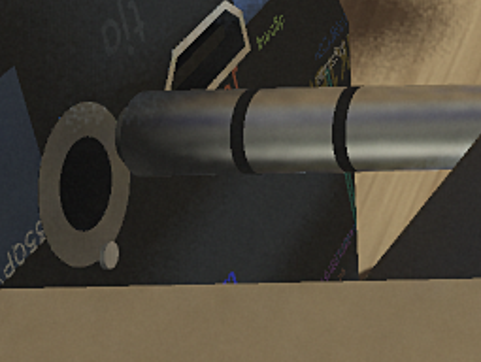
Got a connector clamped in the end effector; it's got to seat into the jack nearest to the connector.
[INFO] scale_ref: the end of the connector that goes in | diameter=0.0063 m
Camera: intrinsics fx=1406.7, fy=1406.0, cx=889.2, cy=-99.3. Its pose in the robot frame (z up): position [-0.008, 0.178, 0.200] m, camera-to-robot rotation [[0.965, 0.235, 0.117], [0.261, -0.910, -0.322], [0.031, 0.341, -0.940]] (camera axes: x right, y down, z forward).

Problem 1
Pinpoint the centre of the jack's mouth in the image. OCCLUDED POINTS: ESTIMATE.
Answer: (86, 183)

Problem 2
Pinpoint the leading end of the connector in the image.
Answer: (131, 133)

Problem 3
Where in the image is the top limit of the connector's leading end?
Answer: (133, 104)

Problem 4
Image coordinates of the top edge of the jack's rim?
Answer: (87, 136)

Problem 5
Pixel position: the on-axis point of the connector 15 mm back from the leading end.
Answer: (329, 129)

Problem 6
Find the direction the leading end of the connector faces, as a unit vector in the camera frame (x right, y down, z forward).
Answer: [-1.00, 0.02, 0.01]

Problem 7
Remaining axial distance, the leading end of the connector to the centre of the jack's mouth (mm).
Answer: 3.2 mm

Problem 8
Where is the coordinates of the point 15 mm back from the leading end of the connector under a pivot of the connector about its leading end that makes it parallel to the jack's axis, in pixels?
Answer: (331, 122)

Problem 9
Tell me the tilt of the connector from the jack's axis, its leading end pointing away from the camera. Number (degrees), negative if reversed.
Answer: 1

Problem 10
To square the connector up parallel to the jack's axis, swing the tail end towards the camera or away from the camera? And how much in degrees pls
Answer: 1° away

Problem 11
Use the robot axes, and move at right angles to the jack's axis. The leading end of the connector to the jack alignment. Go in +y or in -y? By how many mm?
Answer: 2.8 mm -y

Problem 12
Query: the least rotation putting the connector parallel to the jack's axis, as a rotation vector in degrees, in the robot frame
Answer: [-1, 2, 1]

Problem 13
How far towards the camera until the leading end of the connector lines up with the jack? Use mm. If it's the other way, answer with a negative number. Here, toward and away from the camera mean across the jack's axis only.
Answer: 0.2

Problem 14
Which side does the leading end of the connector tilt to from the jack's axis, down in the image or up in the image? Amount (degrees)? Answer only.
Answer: 2° up
